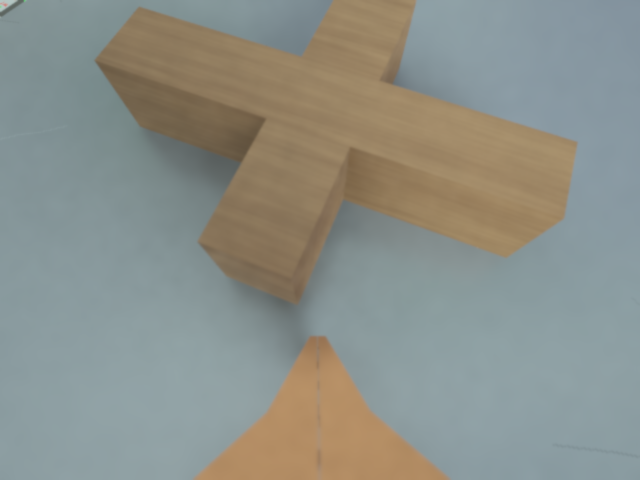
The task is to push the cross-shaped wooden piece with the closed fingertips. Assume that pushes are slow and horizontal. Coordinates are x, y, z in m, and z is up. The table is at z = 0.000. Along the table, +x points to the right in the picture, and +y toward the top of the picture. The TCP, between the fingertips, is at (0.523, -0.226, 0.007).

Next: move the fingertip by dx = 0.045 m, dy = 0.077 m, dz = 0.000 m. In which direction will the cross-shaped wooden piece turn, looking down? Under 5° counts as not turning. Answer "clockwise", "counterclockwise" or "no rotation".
counterclockwise
